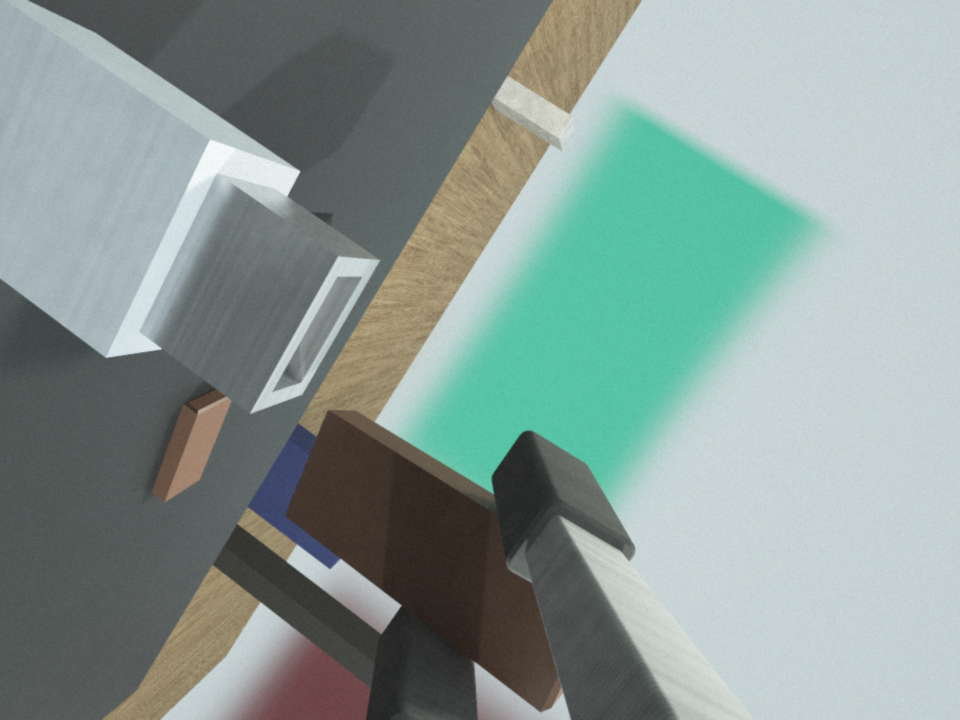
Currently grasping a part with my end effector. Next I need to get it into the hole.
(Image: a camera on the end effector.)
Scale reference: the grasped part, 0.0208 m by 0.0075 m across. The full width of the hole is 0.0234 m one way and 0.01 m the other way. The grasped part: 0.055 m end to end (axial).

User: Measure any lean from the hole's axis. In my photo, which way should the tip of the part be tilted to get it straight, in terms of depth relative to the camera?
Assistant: Toward the camera

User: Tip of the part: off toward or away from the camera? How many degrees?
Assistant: Away, 21°

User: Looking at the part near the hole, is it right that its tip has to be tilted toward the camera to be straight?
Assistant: Yes

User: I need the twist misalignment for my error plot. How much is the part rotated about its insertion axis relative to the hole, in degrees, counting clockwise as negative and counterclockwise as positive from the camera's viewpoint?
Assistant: -4°

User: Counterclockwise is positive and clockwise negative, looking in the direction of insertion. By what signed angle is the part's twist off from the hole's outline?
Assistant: -4°

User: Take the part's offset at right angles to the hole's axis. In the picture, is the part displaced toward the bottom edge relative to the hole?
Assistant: Yes

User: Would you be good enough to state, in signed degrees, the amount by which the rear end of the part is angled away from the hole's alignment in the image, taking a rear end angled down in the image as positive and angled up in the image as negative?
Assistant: -3°

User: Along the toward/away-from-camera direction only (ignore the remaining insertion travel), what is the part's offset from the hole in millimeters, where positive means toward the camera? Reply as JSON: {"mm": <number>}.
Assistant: {"mm": -9}

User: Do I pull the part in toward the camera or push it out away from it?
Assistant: Pull it in toward the camera, 9 mm.
